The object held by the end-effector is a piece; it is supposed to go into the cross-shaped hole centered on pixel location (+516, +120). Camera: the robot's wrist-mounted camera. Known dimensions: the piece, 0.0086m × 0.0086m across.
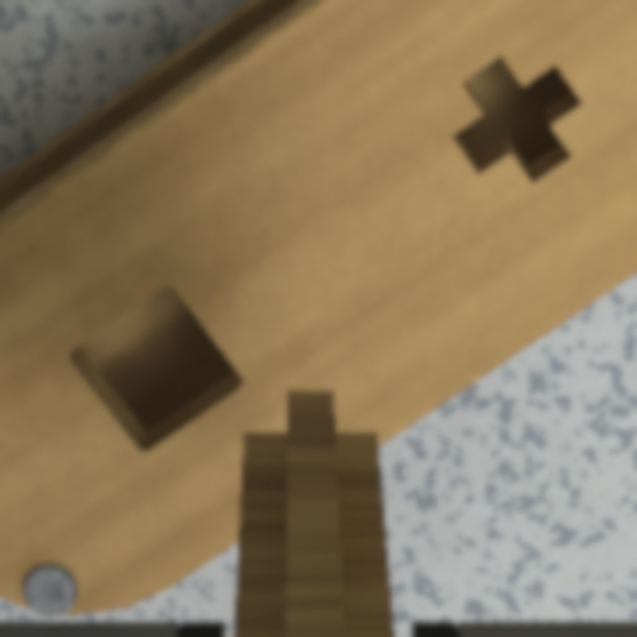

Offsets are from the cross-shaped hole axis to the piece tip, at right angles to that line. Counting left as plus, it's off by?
14.8 mm

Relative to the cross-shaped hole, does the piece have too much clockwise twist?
Yes.

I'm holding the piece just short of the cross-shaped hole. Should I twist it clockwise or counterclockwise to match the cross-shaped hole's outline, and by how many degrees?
Counterclockwise, 36 degrees.

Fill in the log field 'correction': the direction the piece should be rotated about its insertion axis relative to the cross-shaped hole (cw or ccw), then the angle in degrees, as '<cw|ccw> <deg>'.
ccw 36

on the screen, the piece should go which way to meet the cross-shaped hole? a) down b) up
b

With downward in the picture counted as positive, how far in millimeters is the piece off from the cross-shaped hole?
+15.5 mm
